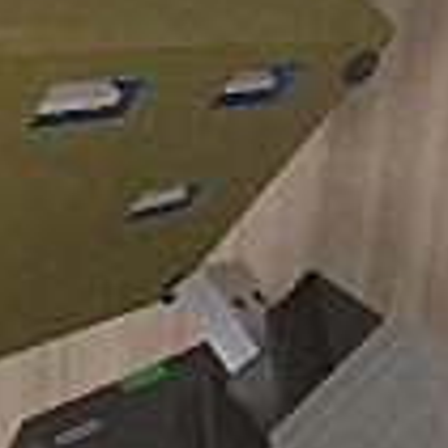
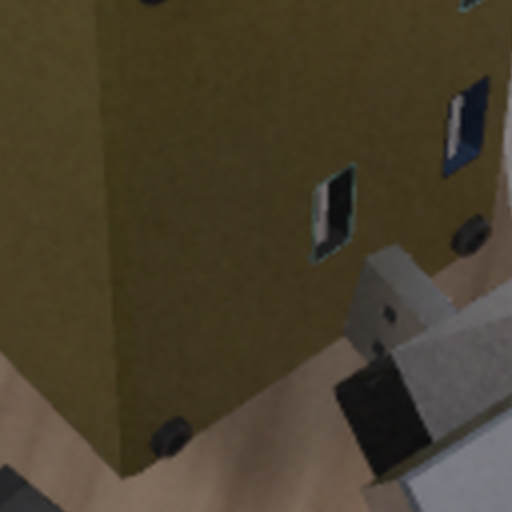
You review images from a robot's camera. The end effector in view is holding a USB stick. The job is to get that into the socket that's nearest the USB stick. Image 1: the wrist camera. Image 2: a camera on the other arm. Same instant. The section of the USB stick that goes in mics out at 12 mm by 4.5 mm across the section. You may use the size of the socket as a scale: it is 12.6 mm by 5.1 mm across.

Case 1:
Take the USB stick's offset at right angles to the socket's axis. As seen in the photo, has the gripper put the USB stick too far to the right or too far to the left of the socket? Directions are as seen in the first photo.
It has put it too far to the left.
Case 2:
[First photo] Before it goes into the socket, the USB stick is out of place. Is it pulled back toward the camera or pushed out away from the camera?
Pushed out
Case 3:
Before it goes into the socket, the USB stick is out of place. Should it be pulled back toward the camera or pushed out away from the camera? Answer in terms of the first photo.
Pulled back
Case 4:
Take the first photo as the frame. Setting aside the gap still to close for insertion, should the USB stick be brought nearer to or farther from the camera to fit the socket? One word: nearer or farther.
nearer
